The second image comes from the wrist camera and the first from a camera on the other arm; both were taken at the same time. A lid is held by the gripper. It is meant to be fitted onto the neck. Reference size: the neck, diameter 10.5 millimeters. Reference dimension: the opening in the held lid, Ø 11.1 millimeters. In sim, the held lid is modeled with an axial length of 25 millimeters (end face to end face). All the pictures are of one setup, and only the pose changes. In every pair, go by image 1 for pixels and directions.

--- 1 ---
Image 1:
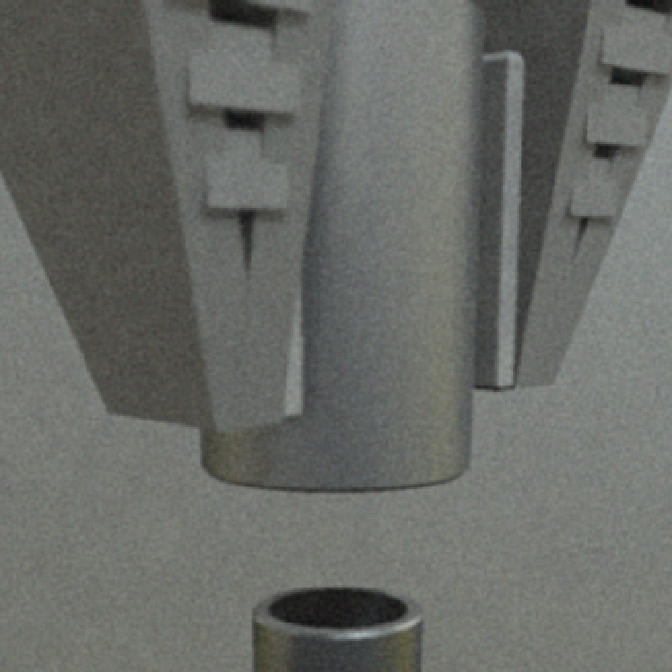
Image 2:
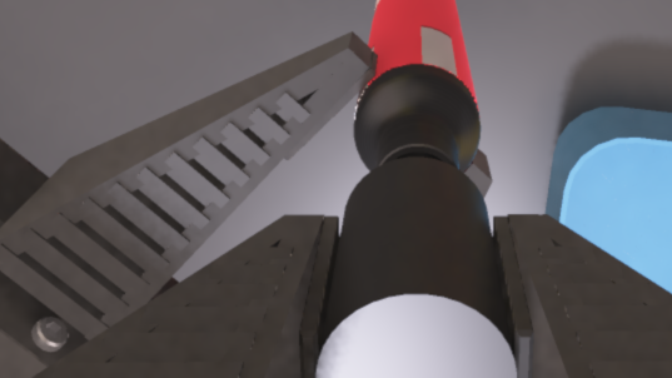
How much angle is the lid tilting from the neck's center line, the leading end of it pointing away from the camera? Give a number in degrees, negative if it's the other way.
0
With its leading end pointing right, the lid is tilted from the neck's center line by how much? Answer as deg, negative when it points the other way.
0
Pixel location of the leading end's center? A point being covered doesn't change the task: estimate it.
(336, 467)

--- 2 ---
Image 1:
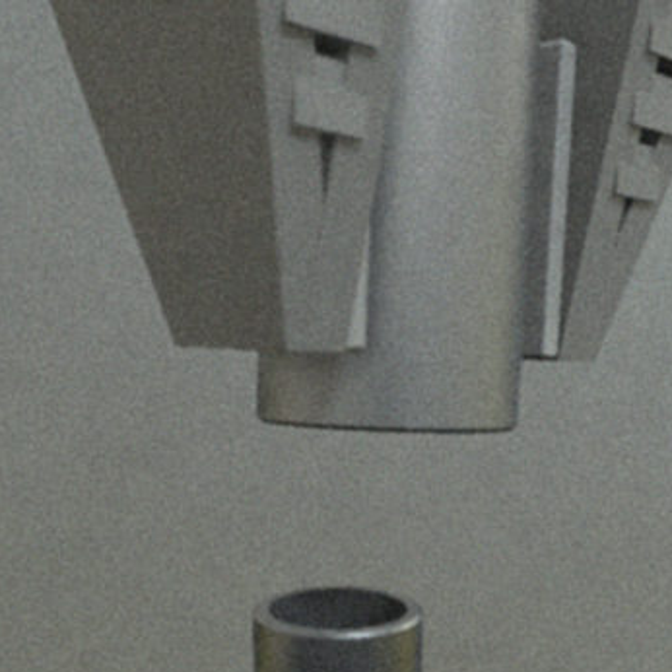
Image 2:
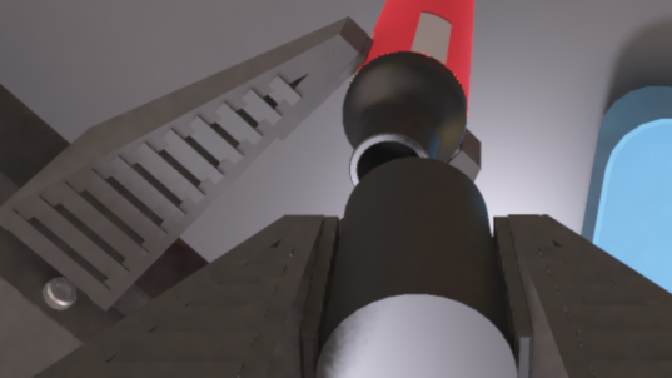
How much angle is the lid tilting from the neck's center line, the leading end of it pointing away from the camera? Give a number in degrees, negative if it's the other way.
-5
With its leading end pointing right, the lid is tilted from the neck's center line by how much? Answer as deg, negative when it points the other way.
-2
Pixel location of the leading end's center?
(386, 424)
